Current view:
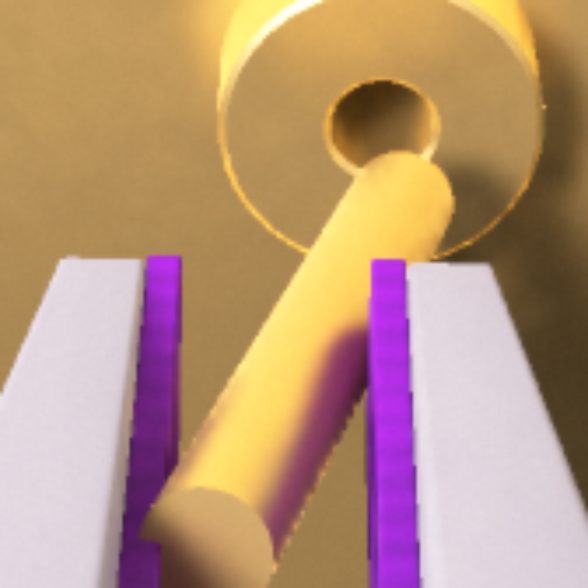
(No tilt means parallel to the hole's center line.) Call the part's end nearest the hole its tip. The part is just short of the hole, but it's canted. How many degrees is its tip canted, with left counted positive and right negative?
-10.6°
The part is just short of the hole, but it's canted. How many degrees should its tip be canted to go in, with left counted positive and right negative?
+10.6°
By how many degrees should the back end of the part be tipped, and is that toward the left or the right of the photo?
10.6°, toward the right.
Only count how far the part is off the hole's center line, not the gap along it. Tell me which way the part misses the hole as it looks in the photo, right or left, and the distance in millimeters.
Right, 0.9 millimeters
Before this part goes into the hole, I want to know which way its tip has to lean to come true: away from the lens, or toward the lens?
Toward the lens
